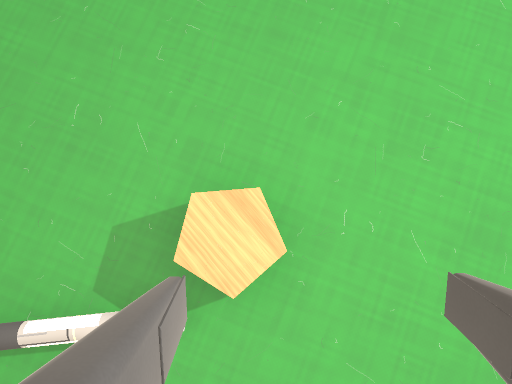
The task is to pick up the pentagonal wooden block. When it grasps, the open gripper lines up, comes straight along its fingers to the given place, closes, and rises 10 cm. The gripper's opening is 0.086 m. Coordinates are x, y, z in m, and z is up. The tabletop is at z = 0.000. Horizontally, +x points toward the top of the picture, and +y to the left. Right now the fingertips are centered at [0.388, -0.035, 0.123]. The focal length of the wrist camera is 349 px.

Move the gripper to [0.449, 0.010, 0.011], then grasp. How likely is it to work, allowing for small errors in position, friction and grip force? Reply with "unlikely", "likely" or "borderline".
borderline
